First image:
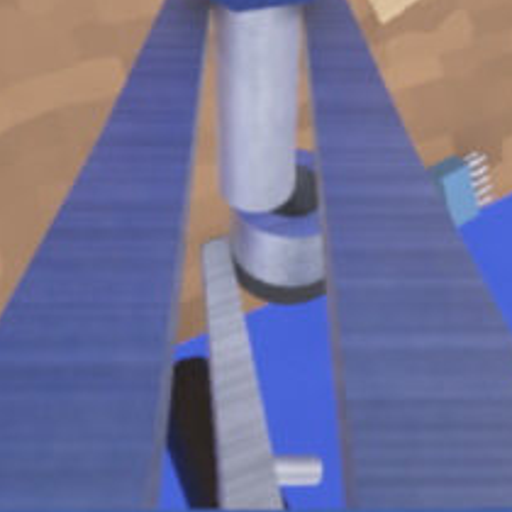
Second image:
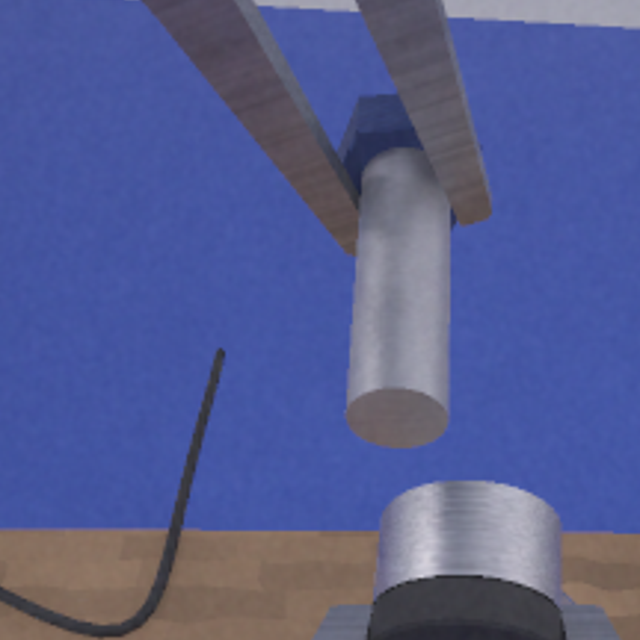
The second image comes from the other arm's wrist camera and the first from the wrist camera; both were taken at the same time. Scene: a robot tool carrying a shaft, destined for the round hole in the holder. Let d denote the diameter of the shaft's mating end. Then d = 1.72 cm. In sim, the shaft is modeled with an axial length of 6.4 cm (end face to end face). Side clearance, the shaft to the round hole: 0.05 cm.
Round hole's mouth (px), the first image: (290, 189)
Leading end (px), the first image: (256, 181)
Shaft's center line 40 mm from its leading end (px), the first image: (256, 36)
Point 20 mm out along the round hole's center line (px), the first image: (295, 127)
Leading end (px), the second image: (397, 419)
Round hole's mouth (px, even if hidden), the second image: (471, 529)
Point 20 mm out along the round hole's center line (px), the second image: (476, 432)
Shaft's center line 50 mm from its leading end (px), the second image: (405, 203)
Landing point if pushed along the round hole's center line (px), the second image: (389, 497)
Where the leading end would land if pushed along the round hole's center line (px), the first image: (253, 230)
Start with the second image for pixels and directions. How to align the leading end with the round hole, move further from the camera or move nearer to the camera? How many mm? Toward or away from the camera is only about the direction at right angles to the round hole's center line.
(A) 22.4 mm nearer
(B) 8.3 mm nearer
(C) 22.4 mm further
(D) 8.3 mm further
D
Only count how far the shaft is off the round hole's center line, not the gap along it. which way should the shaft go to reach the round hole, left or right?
right
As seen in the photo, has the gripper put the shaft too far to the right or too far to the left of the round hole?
It has put it too far to the left.
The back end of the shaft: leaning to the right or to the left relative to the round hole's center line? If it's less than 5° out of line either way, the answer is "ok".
ok
